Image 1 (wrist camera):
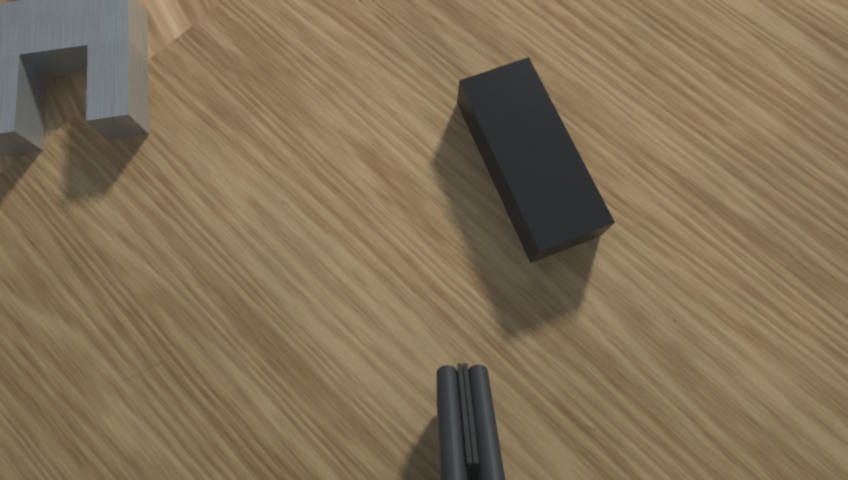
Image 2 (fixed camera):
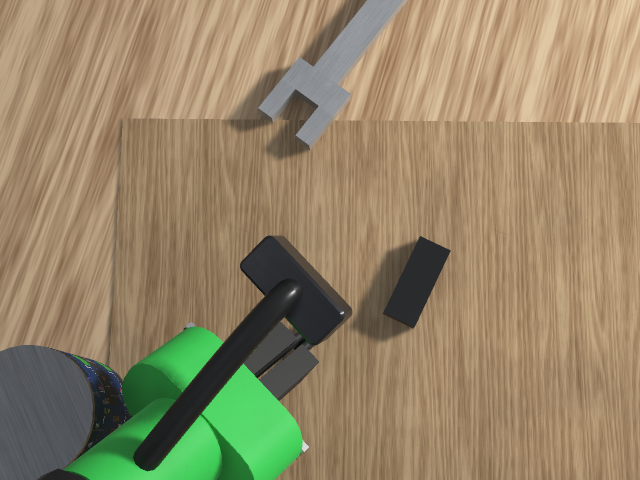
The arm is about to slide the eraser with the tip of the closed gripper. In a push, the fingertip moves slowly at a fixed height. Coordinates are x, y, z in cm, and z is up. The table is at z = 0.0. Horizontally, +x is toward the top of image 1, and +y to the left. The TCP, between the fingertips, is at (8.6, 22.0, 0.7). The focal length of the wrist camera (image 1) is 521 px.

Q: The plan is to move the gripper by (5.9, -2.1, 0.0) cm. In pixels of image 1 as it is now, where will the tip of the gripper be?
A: (530, 174)

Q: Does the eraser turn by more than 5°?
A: Yes.
